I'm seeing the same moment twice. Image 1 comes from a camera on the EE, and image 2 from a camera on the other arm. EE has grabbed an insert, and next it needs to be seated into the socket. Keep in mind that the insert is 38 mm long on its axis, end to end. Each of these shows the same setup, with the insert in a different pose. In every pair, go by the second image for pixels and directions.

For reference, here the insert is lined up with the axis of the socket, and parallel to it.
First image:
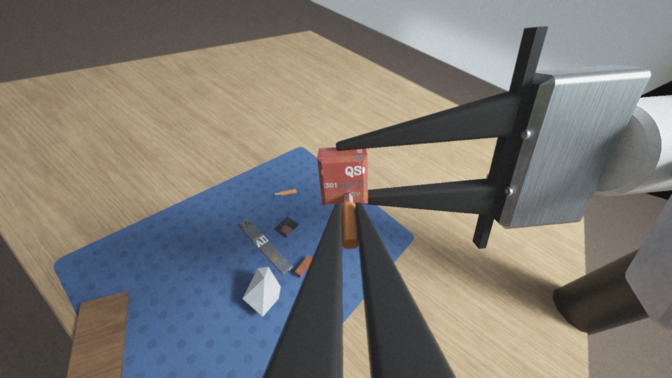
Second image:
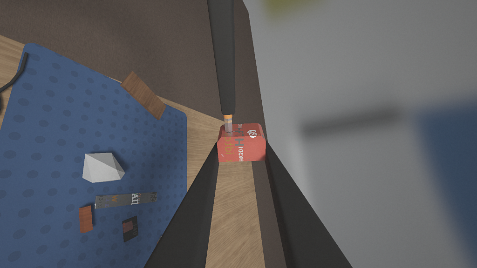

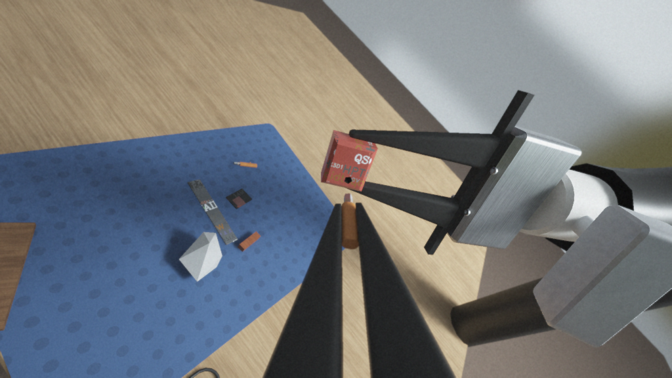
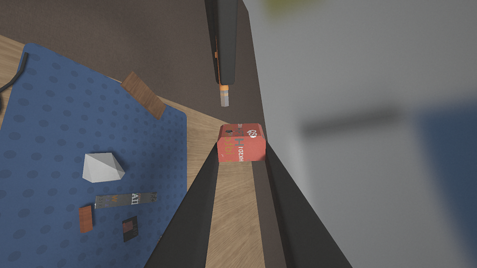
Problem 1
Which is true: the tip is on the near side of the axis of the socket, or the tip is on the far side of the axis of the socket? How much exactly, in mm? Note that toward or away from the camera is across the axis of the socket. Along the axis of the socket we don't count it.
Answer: 1.3 mm to the far side

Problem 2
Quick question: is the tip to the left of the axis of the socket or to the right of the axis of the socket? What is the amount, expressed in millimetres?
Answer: 1.3 mm left

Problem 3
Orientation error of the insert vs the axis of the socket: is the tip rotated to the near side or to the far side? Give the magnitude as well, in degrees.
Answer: 4° to the near side
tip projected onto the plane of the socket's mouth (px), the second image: (226, 130)

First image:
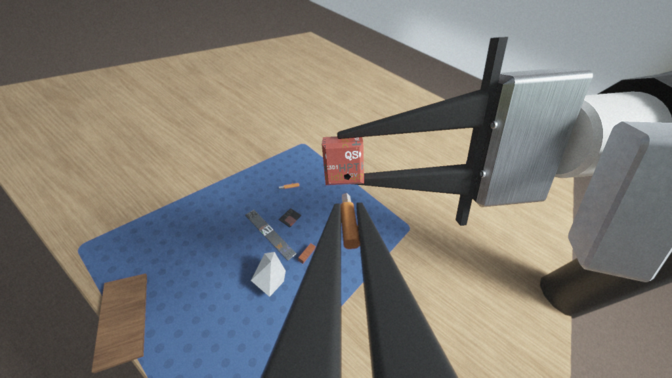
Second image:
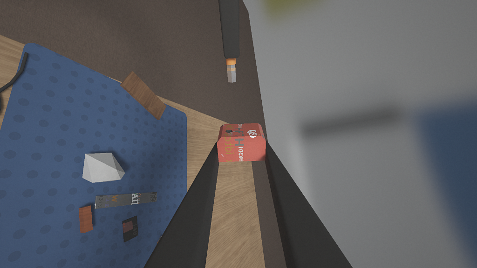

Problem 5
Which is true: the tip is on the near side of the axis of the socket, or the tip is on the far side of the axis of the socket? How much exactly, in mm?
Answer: 1.3 mm to the far side

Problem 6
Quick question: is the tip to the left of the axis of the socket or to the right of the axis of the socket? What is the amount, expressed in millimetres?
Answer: 3.6 mm right

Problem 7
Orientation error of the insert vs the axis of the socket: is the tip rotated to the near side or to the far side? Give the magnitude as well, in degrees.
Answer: 3° to the far side
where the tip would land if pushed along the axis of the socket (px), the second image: (234, 130)
